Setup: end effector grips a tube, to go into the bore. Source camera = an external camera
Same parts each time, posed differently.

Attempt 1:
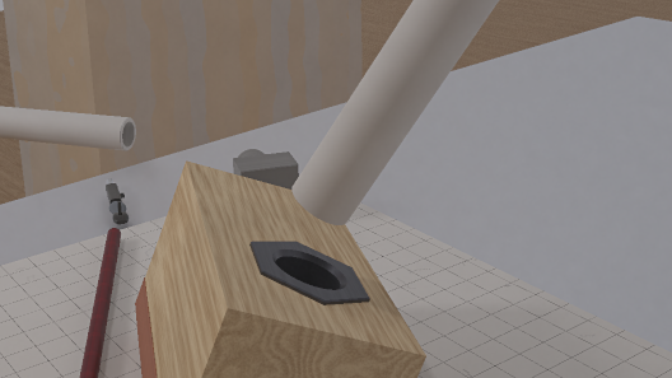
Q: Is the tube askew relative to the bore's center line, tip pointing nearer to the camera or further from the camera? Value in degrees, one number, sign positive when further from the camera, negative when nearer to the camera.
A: 7
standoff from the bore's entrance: 20 mm

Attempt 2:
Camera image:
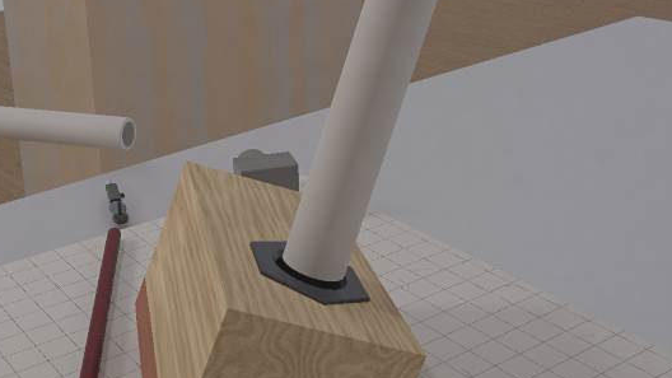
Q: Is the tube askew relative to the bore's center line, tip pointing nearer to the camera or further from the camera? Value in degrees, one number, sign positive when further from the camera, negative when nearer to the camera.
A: 0
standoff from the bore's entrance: 1 mm

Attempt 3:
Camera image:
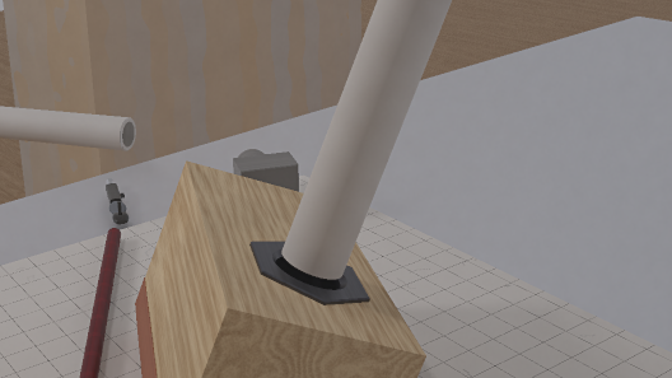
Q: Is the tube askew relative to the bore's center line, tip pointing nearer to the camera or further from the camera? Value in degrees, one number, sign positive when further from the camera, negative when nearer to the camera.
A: 0
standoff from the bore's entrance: 2 mm

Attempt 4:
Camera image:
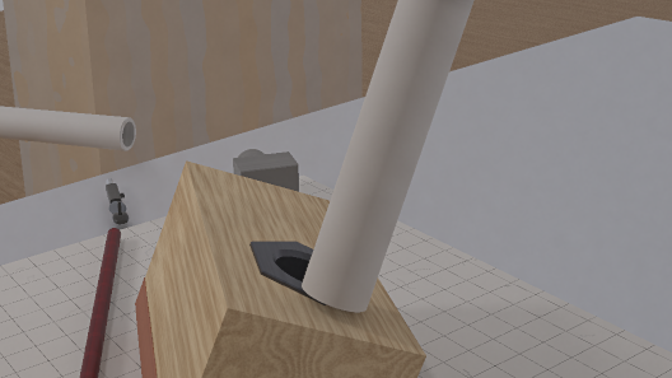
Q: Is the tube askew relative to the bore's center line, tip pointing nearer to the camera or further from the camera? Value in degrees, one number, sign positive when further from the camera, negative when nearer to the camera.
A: -5
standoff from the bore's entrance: 1 mm

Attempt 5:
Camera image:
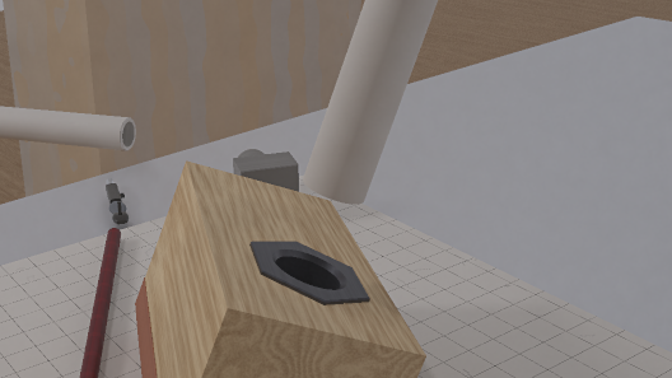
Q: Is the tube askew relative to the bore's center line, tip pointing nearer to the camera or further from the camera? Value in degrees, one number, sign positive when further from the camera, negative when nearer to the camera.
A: 1
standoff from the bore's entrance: 25 mm

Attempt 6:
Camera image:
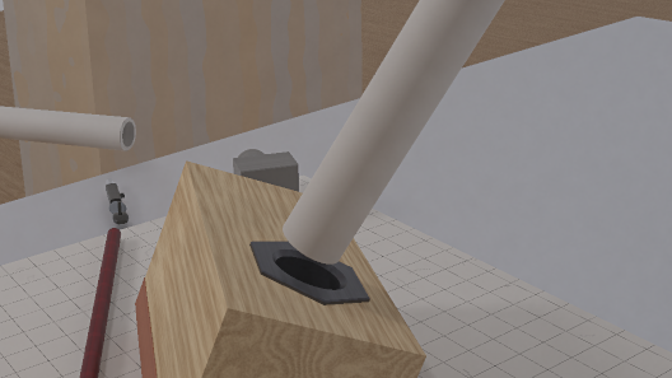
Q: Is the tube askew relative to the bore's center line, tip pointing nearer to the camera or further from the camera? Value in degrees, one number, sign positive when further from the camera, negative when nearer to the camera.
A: 6
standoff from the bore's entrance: 8 mm

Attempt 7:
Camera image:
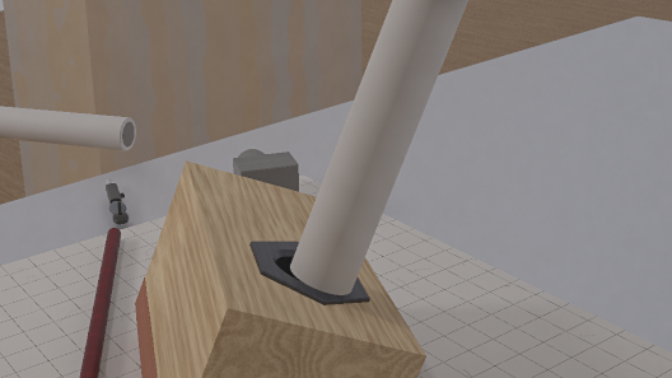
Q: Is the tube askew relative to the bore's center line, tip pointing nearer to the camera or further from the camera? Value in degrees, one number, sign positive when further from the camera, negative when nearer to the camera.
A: 0
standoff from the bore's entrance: 0 mm

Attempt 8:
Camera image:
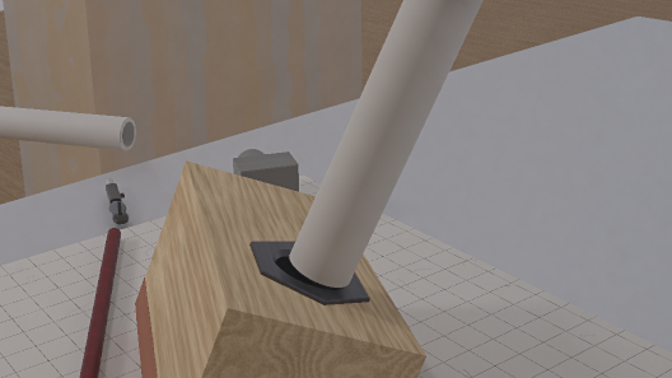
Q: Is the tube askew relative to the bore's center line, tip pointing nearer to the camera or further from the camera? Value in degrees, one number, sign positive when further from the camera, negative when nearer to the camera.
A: 4
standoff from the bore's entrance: 3 mm
